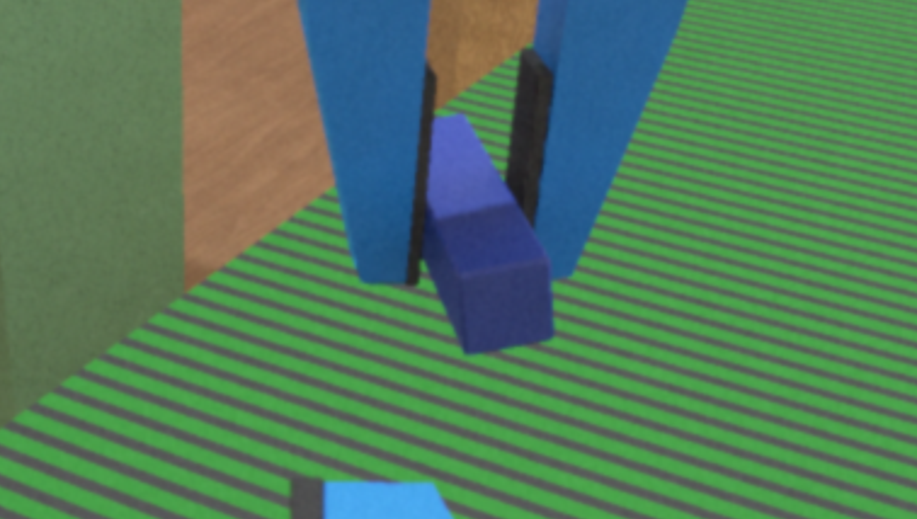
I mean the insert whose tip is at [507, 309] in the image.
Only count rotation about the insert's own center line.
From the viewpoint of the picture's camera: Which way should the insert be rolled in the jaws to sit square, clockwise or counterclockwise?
clockwise
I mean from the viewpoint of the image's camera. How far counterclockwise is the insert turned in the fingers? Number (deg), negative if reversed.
10
